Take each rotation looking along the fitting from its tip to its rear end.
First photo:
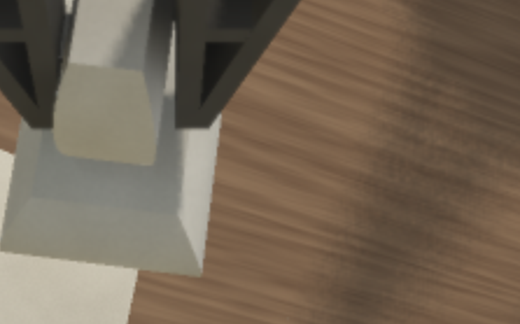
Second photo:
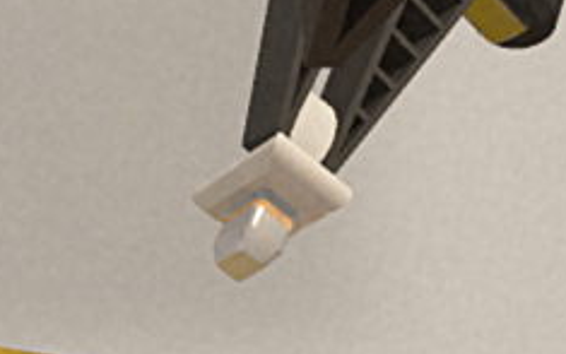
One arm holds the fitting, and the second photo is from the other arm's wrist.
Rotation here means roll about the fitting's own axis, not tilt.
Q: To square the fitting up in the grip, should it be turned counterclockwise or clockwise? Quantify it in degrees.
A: clockwise, 8°
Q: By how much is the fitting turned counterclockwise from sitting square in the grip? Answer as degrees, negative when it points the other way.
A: 8
